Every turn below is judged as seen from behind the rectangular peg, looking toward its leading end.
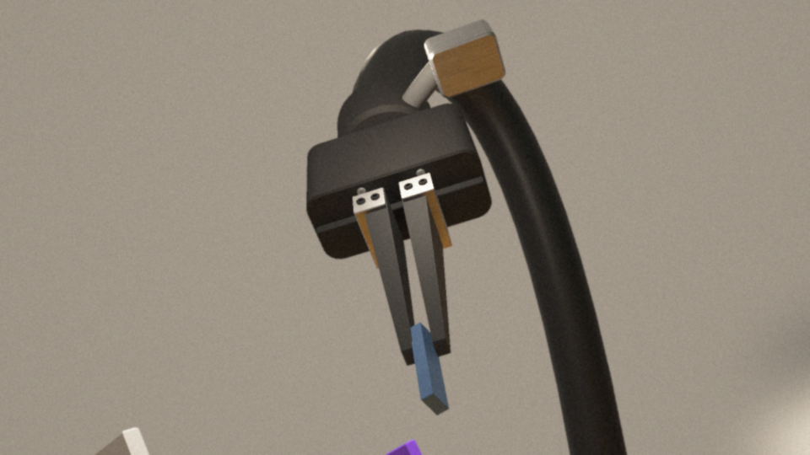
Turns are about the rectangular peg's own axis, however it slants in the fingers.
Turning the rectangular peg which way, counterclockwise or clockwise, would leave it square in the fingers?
Counterclockwise
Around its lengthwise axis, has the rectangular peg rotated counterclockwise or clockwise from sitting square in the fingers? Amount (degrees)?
Clockwise, 18°
